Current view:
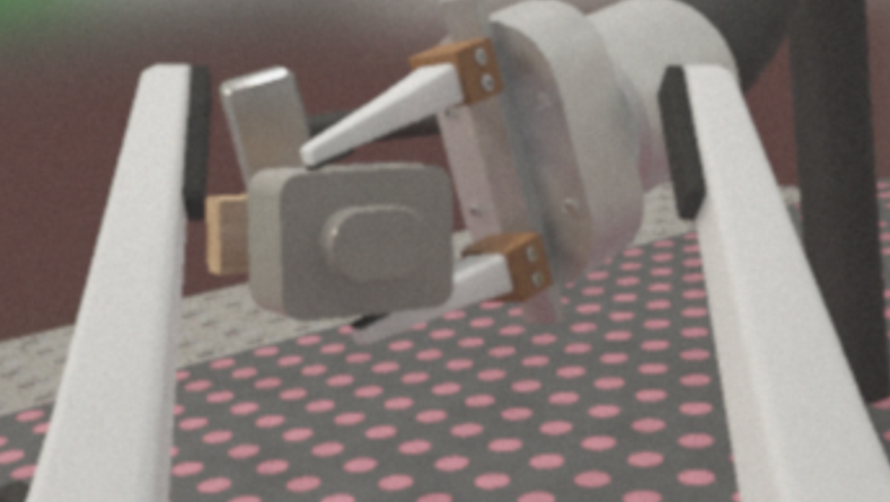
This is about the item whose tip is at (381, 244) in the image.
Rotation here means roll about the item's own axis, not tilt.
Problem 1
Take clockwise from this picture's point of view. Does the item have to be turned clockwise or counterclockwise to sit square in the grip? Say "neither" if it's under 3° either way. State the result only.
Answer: counterclockwise
